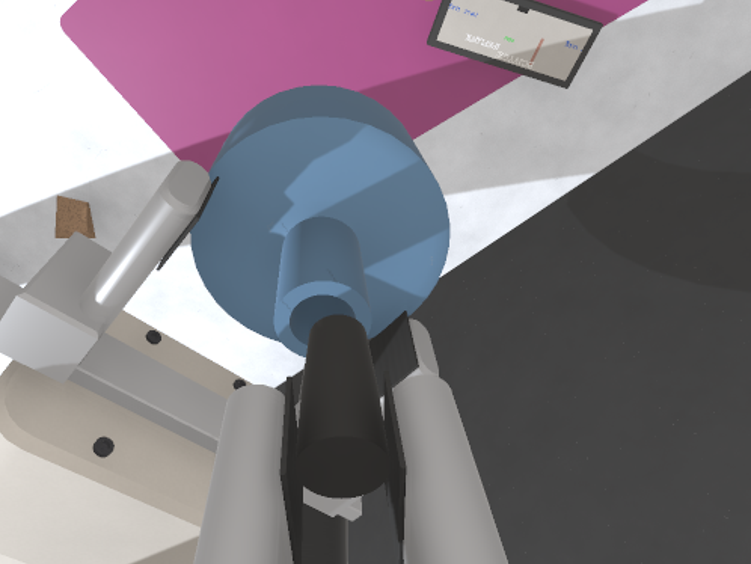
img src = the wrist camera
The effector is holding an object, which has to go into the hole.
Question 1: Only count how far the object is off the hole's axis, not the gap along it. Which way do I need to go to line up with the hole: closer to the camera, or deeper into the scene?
Deeper into the scene.
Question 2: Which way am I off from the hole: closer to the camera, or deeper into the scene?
Closer to the camera.
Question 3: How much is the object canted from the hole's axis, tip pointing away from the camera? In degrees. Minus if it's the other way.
-1.1
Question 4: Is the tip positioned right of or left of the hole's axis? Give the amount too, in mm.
Right, 3 mm
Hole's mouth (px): (322, 322)
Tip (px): (337, 337)
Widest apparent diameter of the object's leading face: 58 px
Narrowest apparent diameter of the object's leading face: 45 px
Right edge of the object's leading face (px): (366, 336)
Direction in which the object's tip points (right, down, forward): [-0.01, -0.50, 0.86]
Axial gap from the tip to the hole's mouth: 7 mm
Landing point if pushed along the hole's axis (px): (336, 317)
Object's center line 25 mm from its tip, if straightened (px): (344, 440)
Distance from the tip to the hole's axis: 3 mm
